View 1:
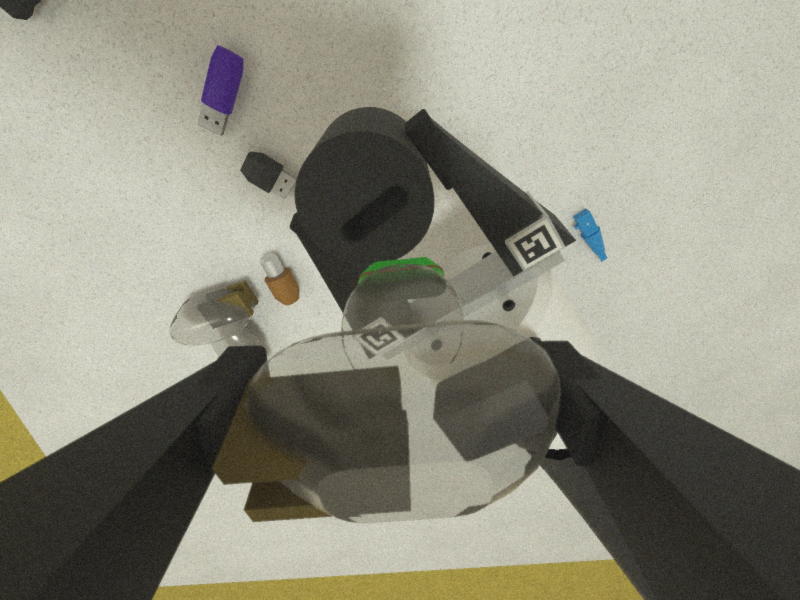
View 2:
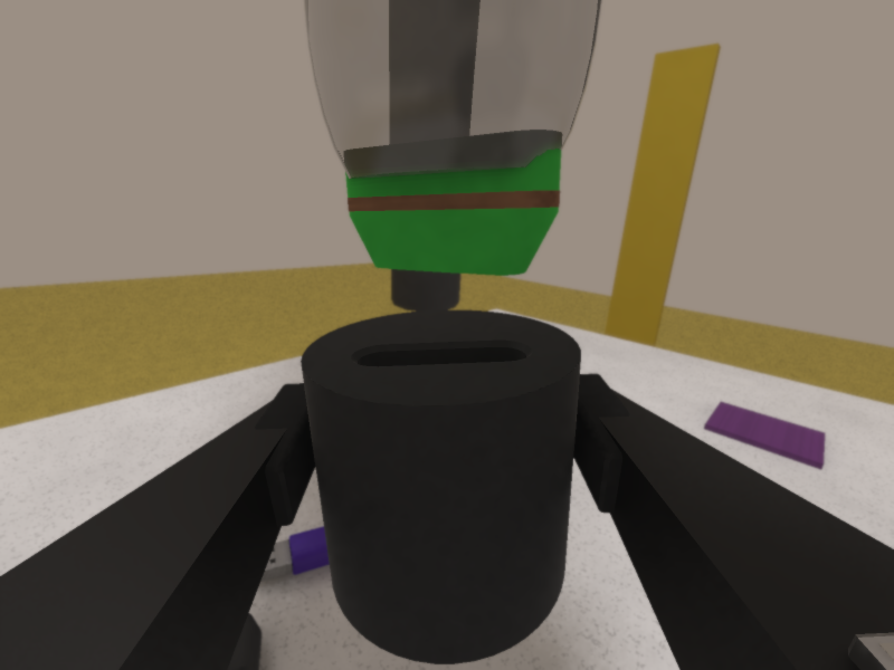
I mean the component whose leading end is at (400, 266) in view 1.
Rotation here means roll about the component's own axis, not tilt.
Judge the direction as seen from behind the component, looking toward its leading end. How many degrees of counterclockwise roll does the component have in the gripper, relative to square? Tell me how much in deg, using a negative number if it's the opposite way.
6
